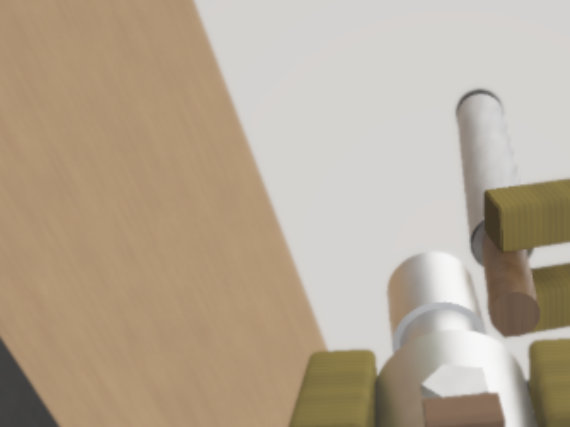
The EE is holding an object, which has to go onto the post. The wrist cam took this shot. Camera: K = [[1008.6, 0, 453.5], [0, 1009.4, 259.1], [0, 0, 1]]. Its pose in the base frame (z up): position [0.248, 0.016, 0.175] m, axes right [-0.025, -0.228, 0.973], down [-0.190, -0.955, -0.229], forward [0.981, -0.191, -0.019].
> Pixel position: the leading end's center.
(430, 290)
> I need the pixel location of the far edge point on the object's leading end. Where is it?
(434, 328)
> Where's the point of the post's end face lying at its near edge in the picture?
(513, 292)
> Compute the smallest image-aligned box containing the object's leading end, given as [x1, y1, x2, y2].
[386, 251, 473, 328]
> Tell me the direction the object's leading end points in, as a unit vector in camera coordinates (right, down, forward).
[-0.11, -0.43, 0.89]
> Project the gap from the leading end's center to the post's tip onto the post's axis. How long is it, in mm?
6.9 mm
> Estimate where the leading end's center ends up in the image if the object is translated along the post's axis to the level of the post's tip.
(430, 274)
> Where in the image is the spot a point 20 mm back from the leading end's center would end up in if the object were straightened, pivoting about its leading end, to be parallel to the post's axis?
(431, 345)
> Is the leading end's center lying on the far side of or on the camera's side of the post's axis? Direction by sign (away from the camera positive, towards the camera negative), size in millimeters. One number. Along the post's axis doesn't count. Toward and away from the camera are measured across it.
-10.4
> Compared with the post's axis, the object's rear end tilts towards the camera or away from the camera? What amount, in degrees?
1 deg away
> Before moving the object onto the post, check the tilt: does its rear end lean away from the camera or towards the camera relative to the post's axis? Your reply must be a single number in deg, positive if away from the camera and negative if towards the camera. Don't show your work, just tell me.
1
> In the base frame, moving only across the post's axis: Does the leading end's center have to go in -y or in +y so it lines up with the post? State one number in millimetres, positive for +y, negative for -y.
-12.0
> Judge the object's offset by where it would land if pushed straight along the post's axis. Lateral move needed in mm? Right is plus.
15.3 mm
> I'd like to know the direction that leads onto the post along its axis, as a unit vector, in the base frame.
[0.97, 0.24, 0.05]
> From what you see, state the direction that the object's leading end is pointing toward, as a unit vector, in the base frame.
[0.96, 0.27, -0.02]
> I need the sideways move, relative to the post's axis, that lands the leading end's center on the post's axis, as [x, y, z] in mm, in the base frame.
[2.2, -12.0, 13.9]
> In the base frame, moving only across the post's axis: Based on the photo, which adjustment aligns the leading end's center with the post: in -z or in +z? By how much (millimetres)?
13.9 mm +z
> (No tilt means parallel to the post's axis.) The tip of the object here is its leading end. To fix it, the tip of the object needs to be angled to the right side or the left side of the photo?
It needs to be angled to the right side.
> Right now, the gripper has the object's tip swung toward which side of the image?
Left
